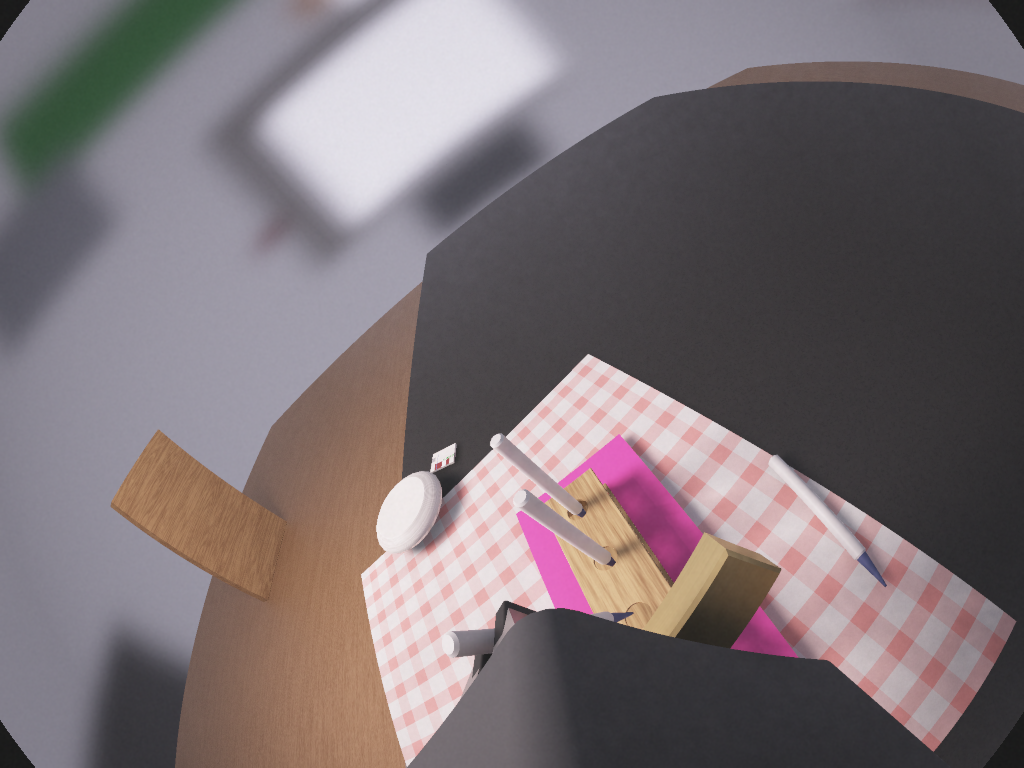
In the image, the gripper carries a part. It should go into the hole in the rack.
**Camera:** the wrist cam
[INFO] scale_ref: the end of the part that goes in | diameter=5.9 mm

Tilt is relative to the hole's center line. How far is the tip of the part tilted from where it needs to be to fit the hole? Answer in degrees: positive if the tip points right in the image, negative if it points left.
+11°
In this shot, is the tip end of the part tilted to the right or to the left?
It's tilted to the right.
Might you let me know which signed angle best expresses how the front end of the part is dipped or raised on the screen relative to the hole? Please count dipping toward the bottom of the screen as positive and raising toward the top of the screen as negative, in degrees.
-14°
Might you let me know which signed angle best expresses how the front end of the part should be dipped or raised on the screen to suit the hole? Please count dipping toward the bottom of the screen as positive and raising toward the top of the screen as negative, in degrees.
+14°
